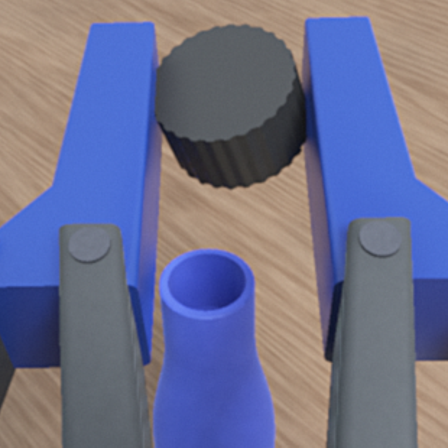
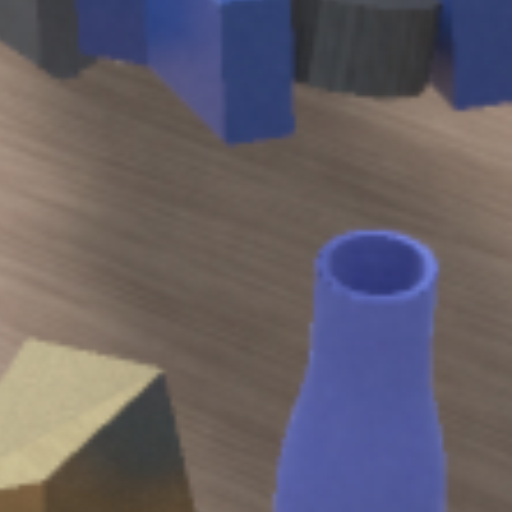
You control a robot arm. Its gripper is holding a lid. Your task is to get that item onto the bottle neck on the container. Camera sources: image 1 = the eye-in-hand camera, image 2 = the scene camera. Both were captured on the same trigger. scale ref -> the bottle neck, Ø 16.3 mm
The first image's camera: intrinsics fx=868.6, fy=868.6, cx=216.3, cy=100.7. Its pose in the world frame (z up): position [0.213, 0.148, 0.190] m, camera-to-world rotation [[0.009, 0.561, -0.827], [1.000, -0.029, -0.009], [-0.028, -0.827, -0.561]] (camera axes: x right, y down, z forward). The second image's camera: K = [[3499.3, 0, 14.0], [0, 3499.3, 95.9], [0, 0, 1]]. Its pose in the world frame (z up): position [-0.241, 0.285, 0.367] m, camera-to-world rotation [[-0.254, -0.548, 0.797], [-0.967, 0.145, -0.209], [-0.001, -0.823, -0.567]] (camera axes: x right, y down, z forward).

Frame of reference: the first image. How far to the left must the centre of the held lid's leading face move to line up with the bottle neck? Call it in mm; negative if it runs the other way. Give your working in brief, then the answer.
Bottom at [240, 129], bottle neck at [207, 281]
Gap along the axis ≈ 31.8 mm
Pushed straight on, it lands at [242, 281]
Its miss has a component of 35.7 px to the right
Scale that way ≈ 5.9 px/mm
Offset = 35.7 / 5.9 = 6.1 mm
Final answer: 6.1
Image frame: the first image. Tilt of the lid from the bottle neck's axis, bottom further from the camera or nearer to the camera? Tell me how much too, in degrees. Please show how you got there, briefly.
If it were straight, the lid would be seen about 54° from end-on
It's seen about 39° from end-on
Its top leans 54 - 39 = 15° nearer to the camera, so its bottom points further from the camera
Final answer: 15° further
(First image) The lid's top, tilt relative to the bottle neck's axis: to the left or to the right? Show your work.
Bottom at [240, 129]
10 mm back along its center line: [223, 87]
If it were straight, that would be at [239, 72]
The difference has a component of 16.1 px to the left
At about 7.08 px/mm, that's 16.1 / 7.08 = 2.3 mm
Its top leans asin(2.3 / 10) = 13° that way, so its bottom points to the right
Final answer: left
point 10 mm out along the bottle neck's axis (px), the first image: [204, 237]
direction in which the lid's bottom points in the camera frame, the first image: [0.25, 0.61, 0.75]
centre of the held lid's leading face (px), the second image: [345, 74]
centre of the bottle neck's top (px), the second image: [376, 264]
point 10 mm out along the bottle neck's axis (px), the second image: [381, 204]
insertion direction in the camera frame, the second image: [0.00, 0.82, 0.57]
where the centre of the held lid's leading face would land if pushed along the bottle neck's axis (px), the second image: [333, 270]
